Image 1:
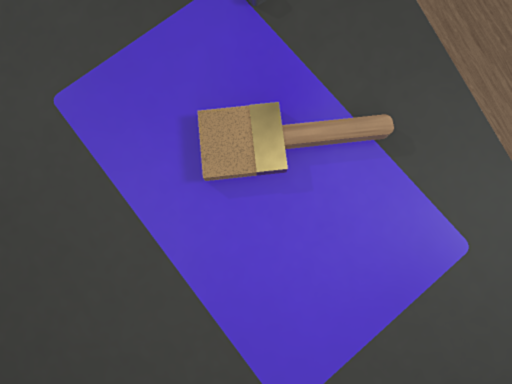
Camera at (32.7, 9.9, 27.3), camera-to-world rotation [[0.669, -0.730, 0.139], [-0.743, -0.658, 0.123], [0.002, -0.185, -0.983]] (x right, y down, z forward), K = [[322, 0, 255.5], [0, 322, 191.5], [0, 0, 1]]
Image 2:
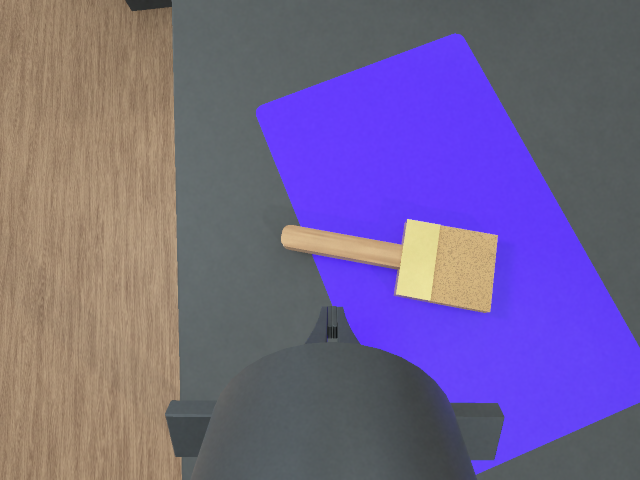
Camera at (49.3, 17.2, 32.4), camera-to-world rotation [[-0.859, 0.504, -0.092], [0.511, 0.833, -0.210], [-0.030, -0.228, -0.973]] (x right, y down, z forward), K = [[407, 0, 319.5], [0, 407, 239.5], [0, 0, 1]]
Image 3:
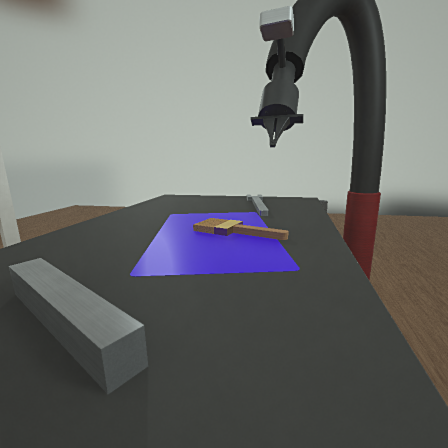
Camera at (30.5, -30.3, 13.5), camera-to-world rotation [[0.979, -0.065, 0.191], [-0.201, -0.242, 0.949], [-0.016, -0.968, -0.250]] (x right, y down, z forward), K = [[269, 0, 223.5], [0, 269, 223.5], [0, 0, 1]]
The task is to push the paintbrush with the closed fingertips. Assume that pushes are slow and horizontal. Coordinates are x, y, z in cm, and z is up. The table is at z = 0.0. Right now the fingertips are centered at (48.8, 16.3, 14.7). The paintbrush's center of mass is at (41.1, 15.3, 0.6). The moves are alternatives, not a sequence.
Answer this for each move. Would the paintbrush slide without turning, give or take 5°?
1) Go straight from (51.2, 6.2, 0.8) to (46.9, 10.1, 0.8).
Yes.
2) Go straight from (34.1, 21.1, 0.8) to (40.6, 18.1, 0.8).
No.
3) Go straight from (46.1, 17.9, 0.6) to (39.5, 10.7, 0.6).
No.
